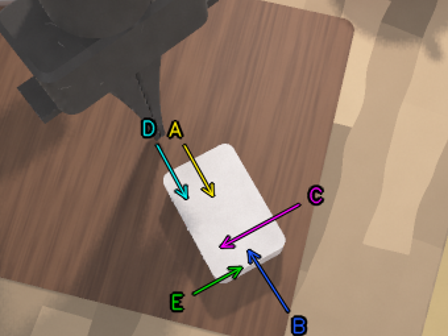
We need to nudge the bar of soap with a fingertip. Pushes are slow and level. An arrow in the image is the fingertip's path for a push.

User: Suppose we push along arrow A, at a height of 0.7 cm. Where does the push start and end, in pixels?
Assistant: From (184, 145) to (212, 195)

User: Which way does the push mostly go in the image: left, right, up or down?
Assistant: down

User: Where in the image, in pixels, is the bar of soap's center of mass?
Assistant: (224, 214)

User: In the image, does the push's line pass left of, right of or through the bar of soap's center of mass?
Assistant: Through it

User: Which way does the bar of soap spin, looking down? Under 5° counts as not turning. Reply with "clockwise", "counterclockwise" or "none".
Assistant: none
